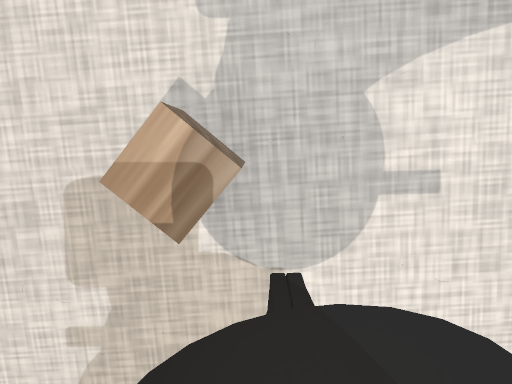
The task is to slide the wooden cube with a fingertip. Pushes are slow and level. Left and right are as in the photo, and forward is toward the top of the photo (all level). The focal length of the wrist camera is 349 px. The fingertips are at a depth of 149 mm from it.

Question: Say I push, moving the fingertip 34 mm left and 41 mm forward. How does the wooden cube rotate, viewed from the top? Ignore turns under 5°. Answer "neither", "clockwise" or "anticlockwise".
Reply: neither

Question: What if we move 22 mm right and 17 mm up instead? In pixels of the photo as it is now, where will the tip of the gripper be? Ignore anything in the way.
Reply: (347, 305)

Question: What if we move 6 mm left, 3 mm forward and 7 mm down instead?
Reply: (272, 273)

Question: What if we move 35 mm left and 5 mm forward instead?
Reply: (203, 274)

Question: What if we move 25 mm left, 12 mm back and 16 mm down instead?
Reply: (230, 295)

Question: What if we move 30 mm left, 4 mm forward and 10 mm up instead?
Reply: (213, 286)
